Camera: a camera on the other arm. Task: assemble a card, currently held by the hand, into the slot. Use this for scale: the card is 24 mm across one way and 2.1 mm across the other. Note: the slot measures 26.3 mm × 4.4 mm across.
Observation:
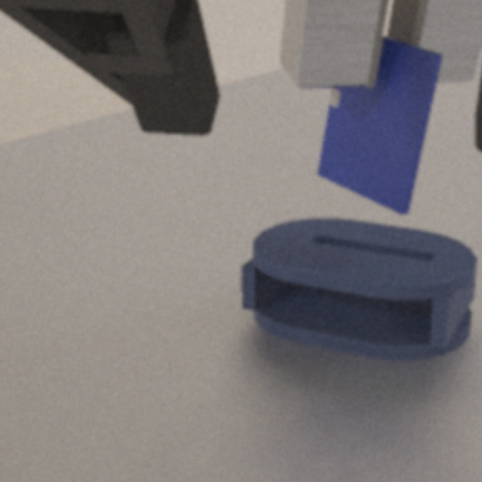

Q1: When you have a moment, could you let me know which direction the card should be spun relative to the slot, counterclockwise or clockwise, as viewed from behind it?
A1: Counterclockwise
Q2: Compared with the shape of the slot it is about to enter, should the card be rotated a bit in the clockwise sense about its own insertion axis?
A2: No
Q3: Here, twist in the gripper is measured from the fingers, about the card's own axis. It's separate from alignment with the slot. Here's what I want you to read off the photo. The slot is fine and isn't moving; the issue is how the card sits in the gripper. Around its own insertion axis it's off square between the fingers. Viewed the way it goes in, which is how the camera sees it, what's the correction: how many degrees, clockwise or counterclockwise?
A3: 23 degrees clockwise
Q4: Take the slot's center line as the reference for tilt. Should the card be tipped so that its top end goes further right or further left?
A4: left
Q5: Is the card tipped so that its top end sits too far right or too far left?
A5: right
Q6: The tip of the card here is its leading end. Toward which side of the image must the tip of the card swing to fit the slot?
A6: Right
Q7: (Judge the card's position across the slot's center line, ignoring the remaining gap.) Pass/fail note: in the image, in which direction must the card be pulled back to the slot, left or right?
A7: Right
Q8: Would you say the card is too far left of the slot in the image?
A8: Yes
